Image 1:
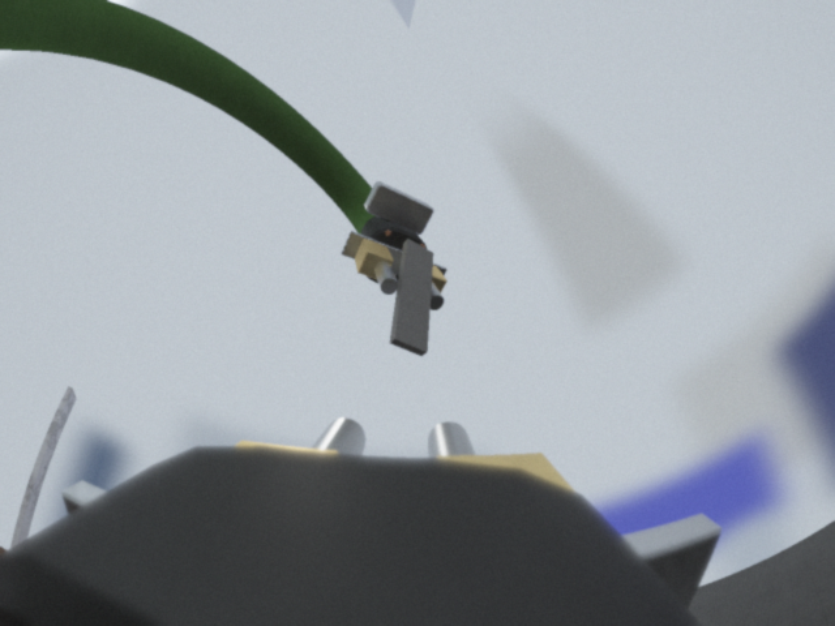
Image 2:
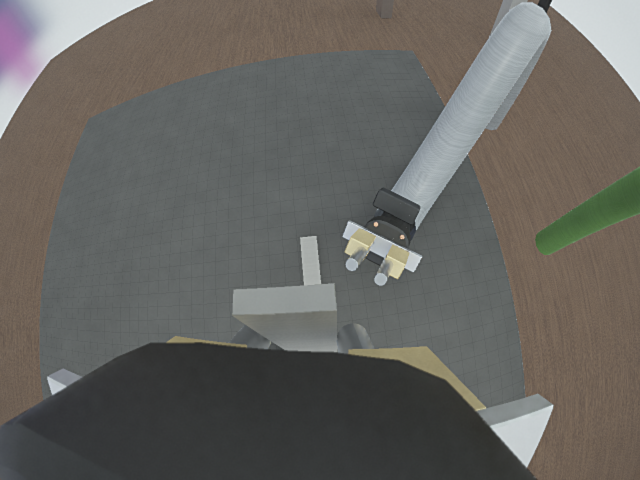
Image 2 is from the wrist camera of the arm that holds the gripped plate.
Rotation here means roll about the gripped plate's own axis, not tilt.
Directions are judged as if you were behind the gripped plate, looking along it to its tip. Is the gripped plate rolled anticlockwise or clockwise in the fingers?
anticlockwise
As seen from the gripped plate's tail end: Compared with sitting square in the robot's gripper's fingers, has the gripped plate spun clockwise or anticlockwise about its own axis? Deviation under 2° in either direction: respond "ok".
anticlockwise
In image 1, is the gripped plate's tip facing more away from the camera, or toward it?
toward
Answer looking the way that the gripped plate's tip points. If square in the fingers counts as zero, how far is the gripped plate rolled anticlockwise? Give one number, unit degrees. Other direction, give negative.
5
